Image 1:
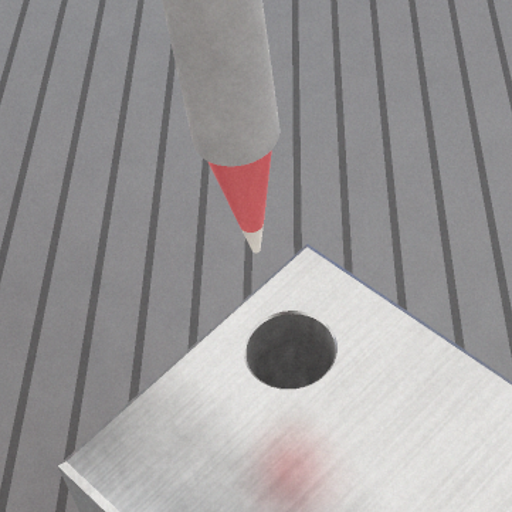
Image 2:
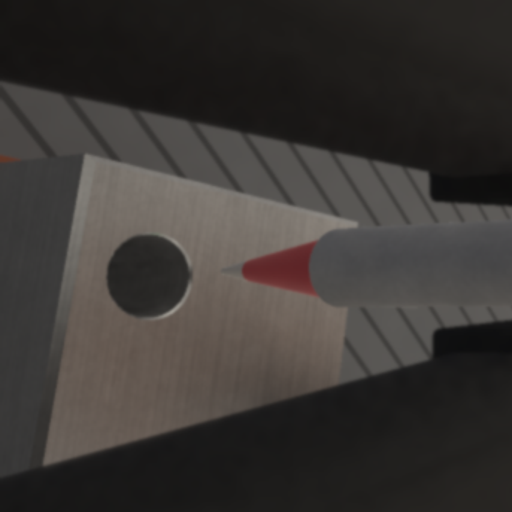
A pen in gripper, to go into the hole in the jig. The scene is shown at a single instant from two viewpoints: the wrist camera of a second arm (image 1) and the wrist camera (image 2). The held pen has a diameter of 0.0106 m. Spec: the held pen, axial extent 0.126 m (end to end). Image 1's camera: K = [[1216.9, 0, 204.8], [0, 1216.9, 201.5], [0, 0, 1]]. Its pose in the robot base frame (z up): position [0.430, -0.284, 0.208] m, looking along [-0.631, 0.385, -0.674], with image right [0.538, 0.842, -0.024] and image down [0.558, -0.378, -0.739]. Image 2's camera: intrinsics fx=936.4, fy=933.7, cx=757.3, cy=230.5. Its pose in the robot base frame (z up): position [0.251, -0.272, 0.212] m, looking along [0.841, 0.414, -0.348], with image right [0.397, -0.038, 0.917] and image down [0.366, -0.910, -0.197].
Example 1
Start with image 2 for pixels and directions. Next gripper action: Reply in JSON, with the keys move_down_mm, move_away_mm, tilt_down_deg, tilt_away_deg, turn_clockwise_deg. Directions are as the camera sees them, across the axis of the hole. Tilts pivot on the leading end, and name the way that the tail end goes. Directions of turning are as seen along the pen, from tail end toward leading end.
{"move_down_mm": 0.4, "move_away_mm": 3.5, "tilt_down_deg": 0, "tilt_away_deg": 0, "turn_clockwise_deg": 0}
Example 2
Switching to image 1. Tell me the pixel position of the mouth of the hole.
x=290, y=349
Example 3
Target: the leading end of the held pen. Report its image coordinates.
x=256, y=250
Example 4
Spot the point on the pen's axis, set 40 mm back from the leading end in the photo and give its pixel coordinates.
x=215, y=20
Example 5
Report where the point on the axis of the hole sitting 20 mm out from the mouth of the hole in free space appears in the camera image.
x=276, y=263
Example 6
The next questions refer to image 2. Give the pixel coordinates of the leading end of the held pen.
x=223, y=271
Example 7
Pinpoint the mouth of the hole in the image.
x=151, y=276
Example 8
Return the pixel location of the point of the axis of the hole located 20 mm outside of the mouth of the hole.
x=244, y=273
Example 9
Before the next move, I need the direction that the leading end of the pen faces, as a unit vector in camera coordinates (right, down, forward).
[-0.92, 0.04, 0.38]
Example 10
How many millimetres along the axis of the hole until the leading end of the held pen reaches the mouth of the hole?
20.3 mm
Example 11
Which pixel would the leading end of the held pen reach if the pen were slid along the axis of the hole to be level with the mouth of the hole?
x=128, y=274
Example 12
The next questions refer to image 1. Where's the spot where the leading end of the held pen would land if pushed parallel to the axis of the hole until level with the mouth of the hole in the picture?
x=271, y=337
